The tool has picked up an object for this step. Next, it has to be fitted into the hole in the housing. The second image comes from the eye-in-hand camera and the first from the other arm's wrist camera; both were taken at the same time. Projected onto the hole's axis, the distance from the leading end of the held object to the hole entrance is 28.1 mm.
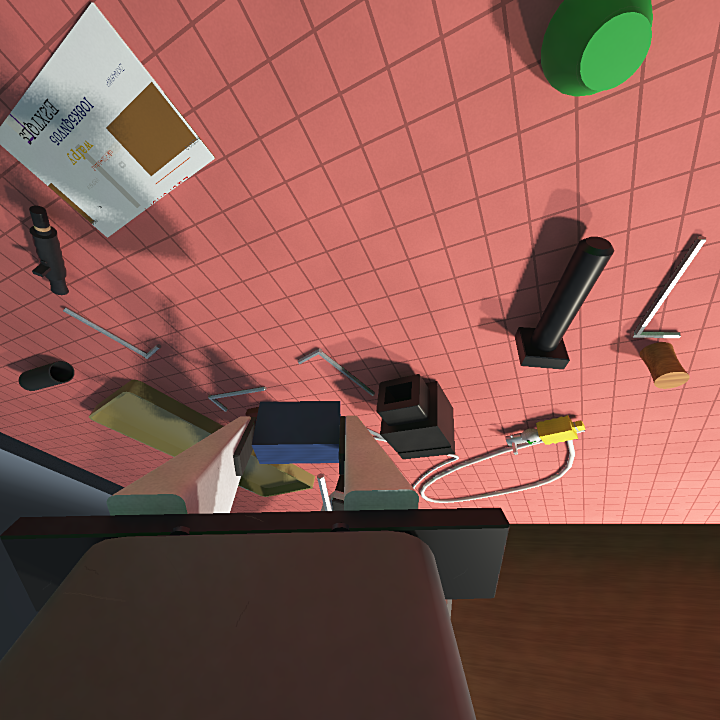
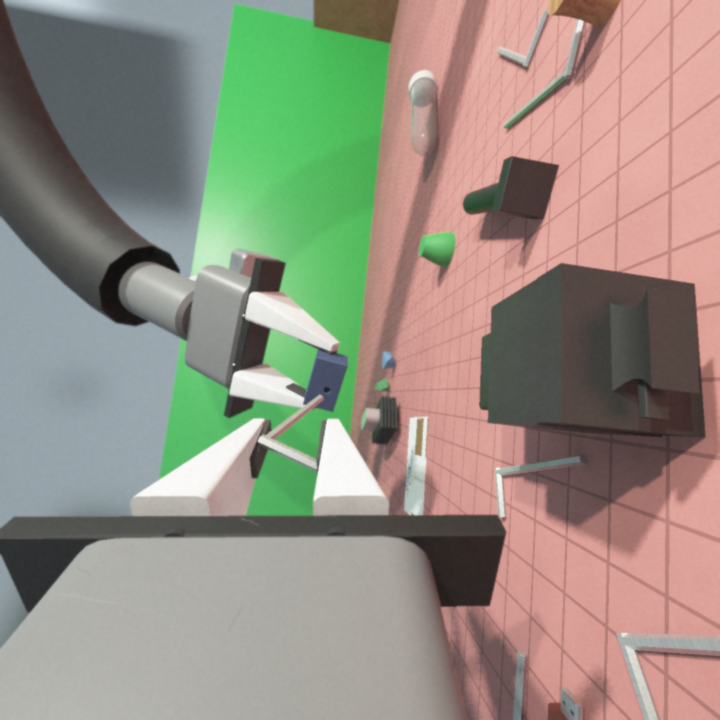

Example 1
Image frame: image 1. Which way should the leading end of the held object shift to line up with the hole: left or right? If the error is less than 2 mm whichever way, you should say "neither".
Left
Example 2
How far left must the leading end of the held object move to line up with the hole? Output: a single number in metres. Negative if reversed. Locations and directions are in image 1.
+0.0071
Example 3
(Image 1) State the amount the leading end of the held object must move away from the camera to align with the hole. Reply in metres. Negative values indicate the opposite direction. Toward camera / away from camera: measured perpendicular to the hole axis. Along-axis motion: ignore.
+0.0059
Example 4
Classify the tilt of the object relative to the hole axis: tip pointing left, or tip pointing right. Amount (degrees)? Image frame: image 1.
Left, 2°
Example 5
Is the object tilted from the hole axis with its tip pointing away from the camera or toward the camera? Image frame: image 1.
Away
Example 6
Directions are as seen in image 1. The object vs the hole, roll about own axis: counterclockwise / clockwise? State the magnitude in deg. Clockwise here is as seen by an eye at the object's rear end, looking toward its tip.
Hard to tell from this view: probably between 29° clockwise and 1° counterclockwise. A closer look or another angle would help.
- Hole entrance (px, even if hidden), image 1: [296, 438]
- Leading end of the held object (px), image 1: [320, 475]
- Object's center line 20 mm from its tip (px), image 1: [326, 503]
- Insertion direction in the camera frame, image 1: [0.02, -0.66, -0.75]
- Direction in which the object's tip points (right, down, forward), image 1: [-0.10, -0.85, -0.52]
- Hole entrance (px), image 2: [326, 390]
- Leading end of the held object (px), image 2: [320, 398]
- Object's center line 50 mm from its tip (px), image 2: [275, 433]
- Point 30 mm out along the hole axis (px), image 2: [323, 416]
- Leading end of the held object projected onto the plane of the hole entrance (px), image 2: [324, 376]
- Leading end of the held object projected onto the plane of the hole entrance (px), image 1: [316, 446]
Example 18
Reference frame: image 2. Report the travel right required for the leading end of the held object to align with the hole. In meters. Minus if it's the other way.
+0.0028
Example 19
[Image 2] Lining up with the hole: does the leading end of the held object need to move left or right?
Right
